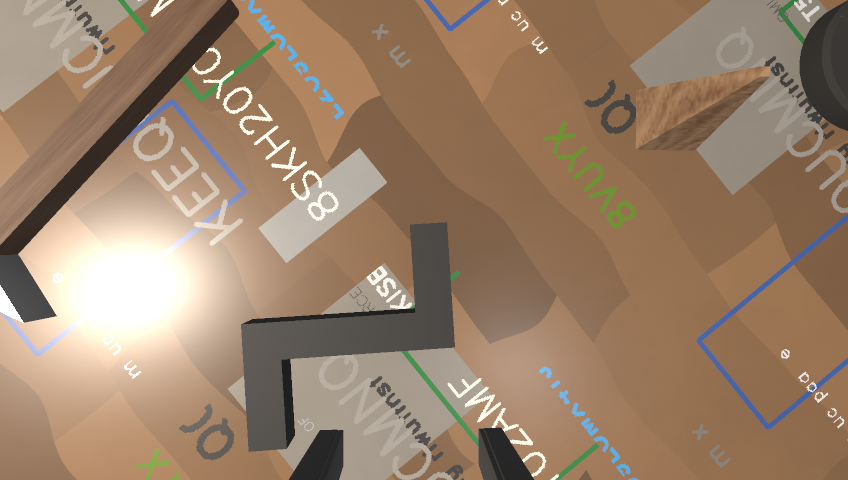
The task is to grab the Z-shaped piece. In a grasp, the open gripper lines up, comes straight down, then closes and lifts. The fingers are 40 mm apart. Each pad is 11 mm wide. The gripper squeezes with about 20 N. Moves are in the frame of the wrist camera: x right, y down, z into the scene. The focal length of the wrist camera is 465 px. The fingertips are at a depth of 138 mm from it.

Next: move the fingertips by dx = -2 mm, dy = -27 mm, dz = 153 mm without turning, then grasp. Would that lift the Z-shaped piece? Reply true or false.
false
